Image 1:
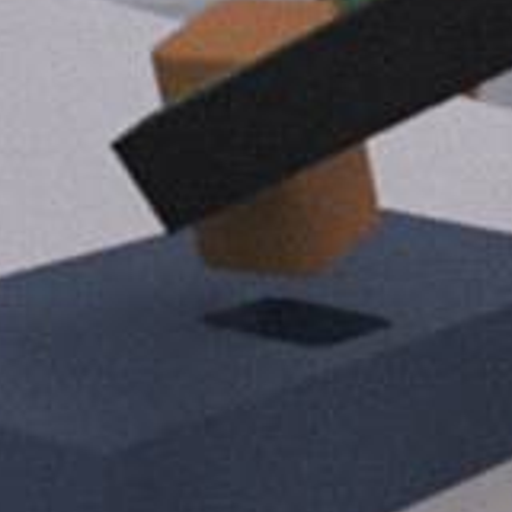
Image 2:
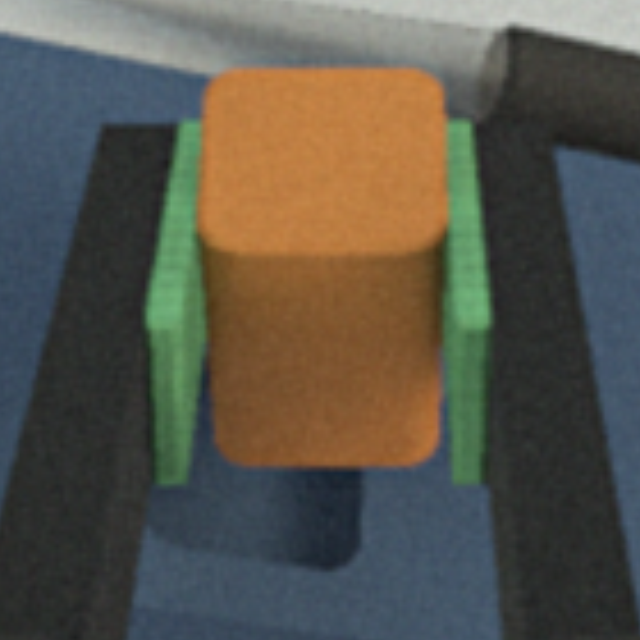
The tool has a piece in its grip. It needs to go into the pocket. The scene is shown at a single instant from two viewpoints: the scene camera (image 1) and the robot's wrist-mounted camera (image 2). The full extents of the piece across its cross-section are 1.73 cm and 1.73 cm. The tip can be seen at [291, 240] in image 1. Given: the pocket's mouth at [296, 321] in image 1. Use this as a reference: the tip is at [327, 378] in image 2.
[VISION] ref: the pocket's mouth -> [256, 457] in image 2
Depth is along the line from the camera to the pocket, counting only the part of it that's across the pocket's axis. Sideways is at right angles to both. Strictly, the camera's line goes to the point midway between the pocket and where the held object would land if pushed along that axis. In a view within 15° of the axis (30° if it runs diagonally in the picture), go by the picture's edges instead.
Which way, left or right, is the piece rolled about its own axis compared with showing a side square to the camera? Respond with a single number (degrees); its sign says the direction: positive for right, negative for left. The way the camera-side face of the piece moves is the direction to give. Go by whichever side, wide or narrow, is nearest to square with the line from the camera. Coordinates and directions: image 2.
-2
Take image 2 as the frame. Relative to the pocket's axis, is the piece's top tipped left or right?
left
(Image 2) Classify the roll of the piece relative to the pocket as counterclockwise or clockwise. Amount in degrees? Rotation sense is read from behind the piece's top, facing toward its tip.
0°
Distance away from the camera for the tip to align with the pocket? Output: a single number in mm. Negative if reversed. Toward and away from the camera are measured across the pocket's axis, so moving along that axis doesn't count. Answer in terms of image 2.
-4
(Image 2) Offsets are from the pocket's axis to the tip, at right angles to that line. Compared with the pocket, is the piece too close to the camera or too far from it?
Too far
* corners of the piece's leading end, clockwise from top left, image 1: [196, 267], [270, 204], [385, 214], [314, 278]
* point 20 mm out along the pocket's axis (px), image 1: [306, 152]
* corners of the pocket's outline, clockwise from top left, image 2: [154, 342], [364, 379], [361, 576], [139, 541]
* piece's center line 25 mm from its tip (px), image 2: [323, 170]
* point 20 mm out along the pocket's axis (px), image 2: [330, 336]
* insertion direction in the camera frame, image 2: [-0.31, 0.53, 0.79]
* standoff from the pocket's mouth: 9 mm
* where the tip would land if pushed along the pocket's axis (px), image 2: [296, 428]
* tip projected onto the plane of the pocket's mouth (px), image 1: [287, 311]
